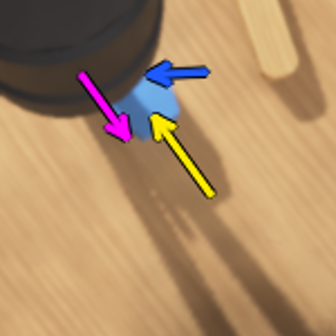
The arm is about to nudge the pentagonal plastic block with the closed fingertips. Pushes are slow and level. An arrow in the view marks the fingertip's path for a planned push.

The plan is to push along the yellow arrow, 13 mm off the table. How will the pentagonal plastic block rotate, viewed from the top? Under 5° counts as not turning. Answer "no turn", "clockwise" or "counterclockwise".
no turn
